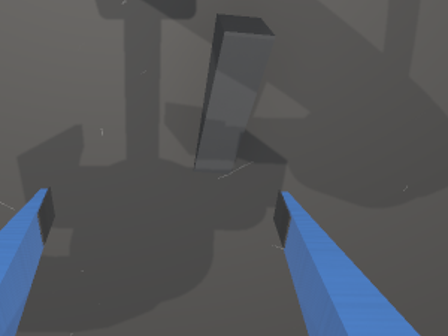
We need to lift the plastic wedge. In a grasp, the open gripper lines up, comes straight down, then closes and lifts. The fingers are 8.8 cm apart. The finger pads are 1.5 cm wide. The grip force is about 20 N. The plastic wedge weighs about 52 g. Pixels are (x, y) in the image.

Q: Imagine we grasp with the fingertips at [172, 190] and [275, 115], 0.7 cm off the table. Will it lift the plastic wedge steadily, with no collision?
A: No
